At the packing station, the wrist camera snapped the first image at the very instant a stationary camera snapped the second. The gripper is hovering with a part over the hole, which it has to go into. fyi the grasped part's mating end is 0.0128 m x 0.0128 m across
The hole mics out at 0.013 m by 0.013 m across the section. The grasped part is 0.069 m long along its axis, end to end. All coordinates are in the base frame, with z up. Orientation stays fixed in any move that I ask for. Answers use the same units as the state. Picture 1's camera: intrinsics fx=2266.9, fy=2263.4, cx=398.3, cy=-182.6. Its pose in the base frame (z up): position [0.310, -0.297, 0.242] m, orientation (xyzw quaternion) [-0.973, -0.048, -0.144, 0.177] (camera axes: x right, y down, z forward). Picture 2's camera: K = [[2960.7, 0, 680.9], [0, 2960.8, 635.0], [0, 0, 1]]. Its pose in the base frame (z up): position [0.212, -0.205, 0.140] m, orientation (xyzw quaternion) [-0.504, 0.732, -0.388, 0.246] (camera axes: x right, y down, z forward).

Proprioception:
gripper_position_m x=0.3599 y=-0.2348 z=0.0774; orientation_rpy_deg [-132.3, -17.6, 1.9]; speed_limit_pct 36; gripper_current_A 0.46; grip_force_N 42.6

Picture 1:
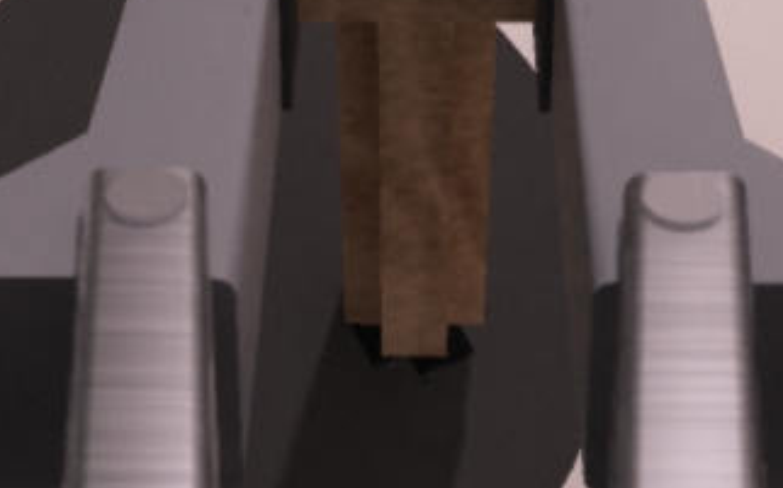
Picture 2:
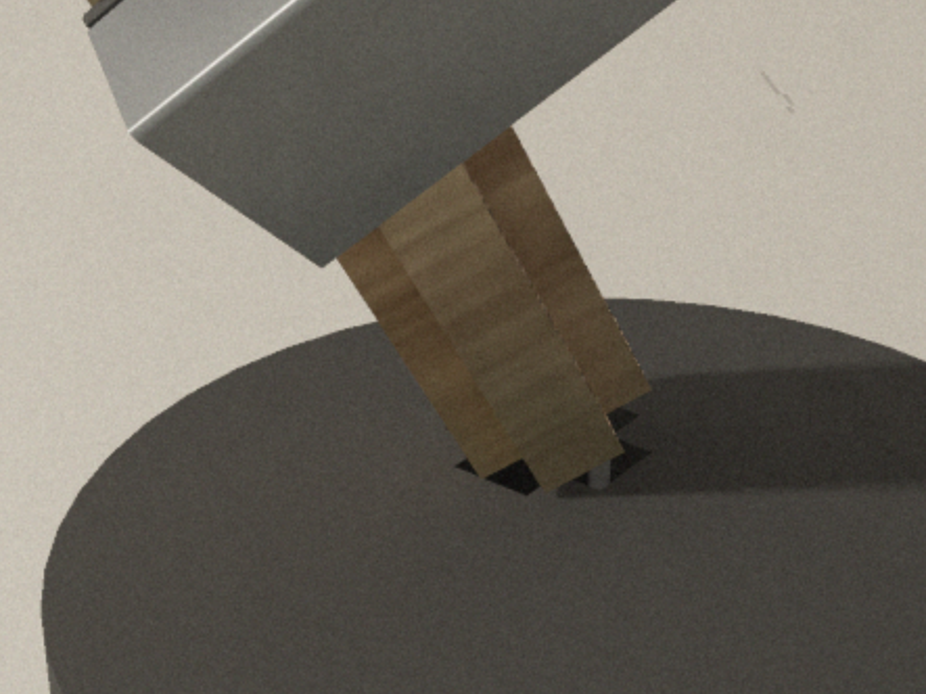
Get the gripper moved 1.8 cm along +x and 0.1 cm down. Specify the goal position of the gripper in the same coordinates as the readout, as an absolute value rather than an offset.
x=0.3779 y=-0.2348 z=0.0764

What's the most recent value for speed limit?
36%
